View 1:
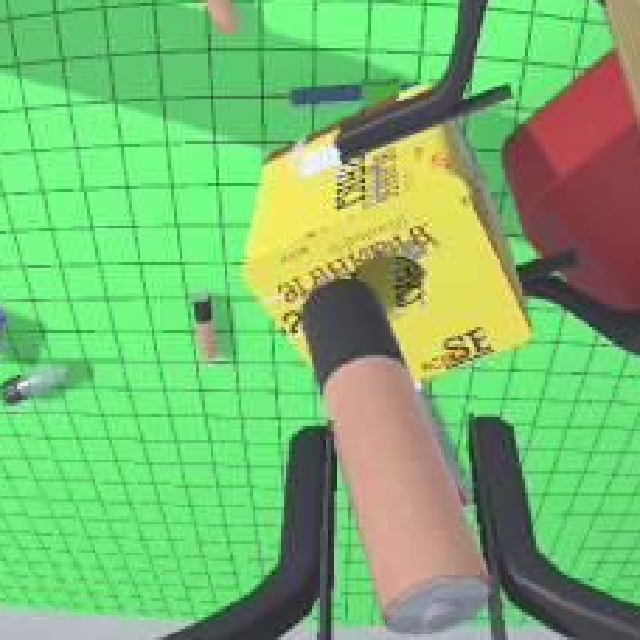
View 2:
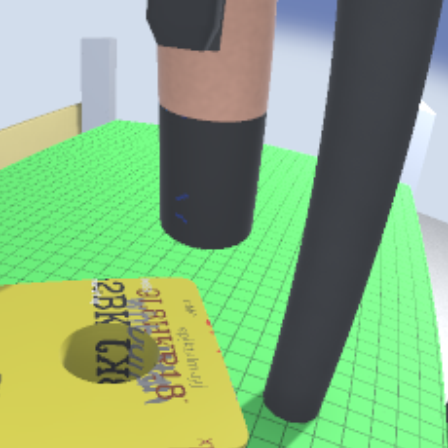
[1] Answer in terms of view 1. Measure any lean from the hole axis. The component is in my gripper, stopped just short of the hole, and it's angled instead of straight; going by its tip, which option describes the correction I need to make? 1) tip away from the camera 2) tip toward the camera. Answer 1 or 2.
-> 2

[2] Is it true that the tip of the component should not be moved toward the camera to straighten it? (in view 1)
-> No

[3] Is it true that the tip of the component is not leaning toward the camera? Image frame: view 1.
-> Yes

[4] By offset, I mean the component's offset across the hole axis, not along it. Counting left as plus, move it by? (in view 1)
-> -6.8 mm

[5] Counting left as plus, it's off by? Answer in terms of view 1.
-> 6.8 mm

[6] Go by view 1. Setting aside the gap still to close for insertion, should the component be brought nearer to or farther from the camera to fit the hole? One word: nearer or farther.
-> farther

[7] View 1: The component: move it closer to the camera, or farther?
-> Farther

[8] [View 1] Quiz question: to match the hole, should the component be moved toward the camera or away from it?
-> Away from it

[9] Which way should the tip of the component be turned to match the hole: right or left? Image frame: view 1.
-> Right

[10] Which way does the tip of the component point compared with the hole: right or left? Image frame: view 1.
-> Left
